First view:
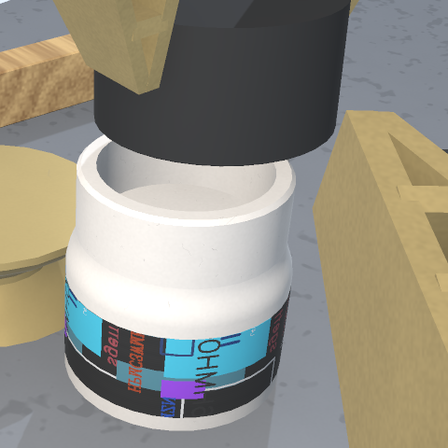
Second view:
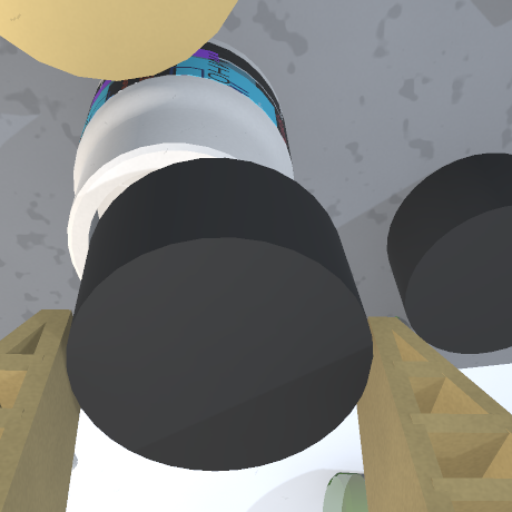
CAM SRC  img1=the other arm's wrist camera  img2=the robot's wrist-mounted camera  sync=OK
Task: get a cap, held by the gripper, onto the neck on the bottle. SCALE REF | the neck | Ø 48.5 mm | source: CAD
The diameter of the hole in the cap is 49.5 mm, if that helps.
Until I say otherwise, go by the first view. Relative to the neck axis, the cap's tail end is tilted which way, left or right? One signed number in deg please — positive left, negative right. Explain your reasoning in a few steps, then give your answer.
Leading end at (213, 117)
20 mm back along its center line: (218, 28)
If it were straight, that would be at (221, 30)
The difference has a component of 2.9 px left
At about 4.79 px/mm, that's 2.9 / 4.79 = 0.6 mm
Its tail end leans asin(0.6 / 20) = 2° that way, so its leading end points right
Answer: 2

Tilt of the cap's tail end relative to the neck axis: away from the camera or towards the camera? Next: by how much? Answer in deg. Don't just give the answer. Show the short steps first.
If it were straight, the cap would be seen about 65° from end-on
It's seen about 68° from end-on
Its tail end leans 68 - 65 = 3° away from the camera, so its leading end points towards the camera
Answer: 3° away

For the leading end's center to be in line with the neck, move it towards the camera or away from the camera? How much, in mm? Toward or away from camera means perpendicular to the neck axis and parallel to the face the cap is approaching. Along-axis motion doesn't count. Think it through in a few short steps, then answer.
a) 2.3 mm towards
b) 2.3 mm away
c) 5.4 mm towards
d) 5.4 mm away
The first view: leading end at (213, 117), neck at (185, 165)
The second view: leading end at (217, 283), neck at (182, 255)
Let g be the gap along the axis, d the offset away from the first view's camera, and s the offset to the right in the first view
s ≈ 5.1 mm
In the first view it looks 11.0 mm out along the axis: 0.88 g + 0.47 d - 0.01 s = 11.0
In the second view it looks 5.1 mm out along the axis: 0.57 g - 0.6 d + 0.56 s = 5.1
Solving: g = 9.7 mm, d = 5.4 mm
Answer: c
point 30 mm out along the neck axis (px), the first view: (196, 37)
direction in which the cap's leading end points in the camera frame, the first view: [0.01, 0.87, 0.49]
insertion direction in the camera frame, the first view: [-0.01, 0.84, 0.54]
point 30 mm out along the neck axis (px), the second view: (177, 350)
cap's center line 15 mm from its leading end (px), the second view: (220, 327)
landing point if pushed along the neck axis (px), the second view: (217, 256)
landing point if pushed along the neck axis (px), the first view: (209, 156)

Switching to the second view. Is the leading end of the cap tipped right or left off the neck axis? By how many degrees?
1° left

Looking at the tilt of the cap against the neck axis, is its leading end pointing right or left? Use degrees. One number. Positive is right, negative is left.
-1

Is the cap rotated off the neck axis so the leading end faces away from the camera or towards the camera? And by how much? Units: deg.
4° away
